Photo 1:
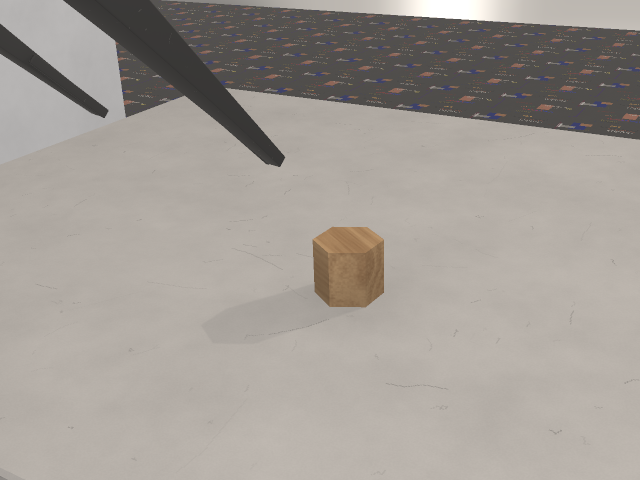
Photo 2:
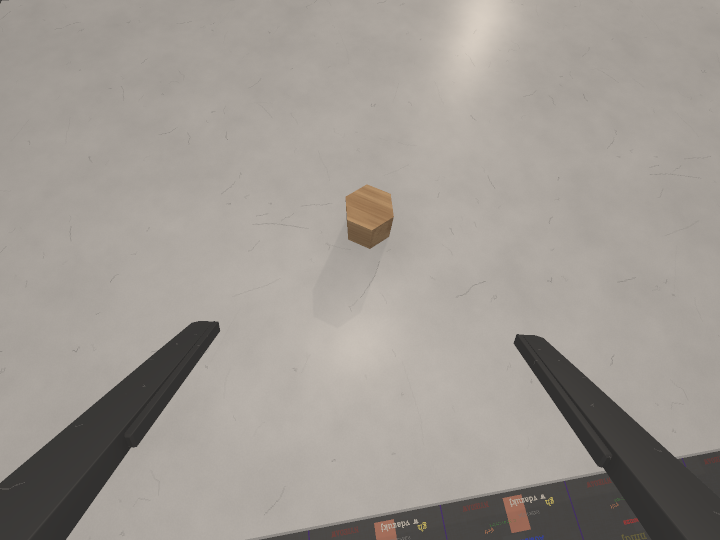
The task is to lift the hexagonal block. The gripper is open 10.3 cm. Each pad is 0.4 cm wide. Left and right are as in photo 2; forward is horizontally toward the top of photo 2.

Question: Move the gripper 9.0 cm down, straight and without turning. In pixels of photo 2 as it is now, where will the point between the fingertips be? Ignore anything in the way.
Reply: (361, 354)

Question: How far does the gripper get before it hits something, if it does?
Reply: All the way
